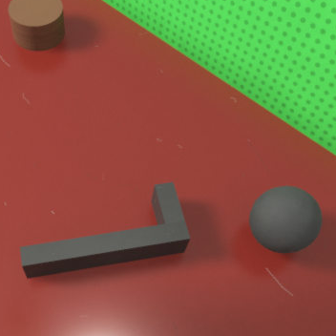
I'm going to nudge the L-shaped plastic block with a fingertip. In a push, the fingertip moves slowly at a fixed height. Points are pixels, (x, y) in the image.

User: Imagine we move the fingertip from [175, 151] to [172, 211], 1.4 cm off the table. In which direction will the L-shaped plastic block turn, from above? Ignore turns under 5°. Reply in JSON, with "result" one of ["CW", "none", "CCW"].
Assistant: {"result": "CW"}
